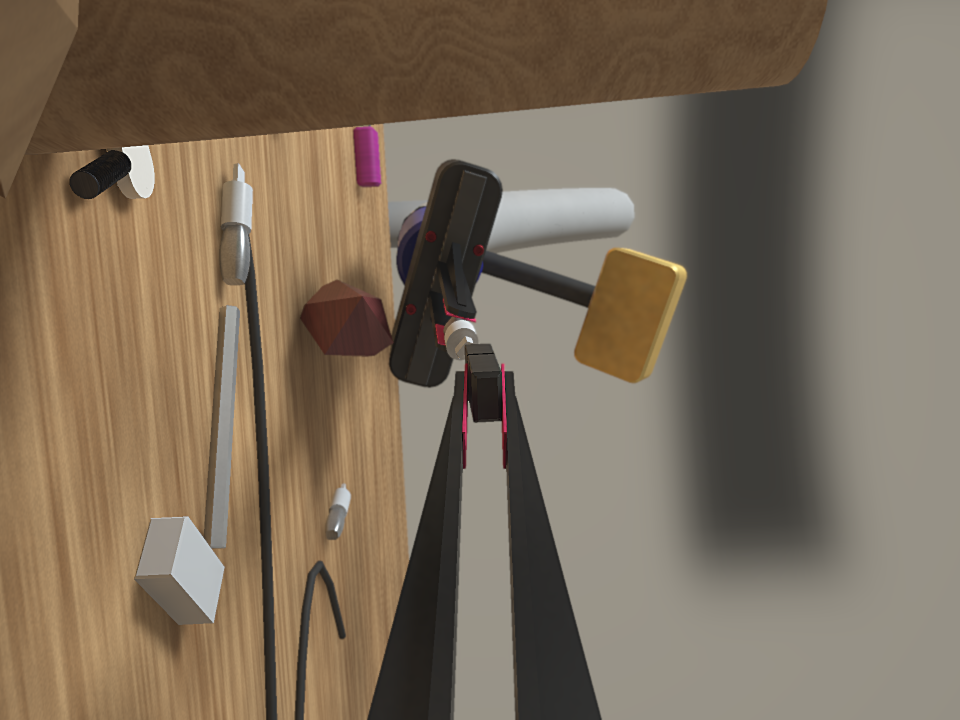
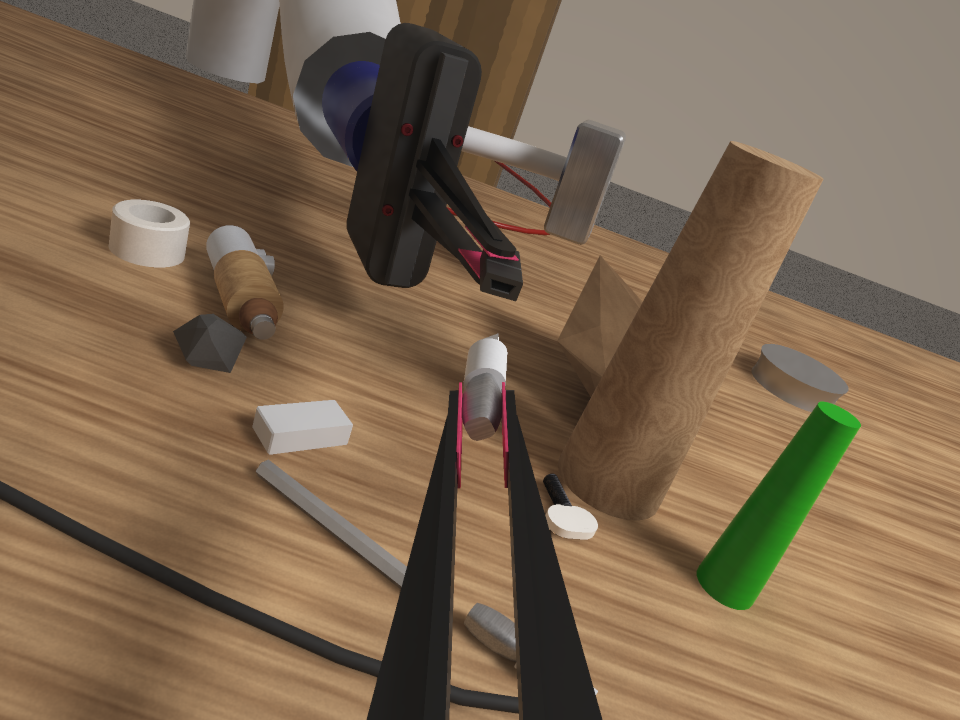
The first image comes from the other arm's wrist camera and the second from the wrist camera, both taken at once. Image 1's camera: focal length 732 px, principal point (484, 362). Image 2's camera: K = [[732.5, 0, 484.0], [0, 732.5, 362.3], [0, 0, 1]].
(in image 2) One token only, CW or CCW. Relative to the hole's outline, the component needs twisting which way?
CW
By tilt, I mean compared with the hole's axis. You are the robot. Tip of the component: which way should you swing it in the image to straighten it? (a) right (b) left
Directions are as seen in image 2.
b
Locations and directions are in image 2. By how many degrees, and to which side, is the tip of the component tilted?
4° to the right
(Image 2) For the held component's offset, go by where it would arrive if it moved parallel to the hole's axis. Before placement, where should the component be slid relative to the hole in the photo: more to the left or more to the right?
It should be slid more to the right.
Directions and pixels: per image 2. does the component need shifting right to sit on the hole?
yes
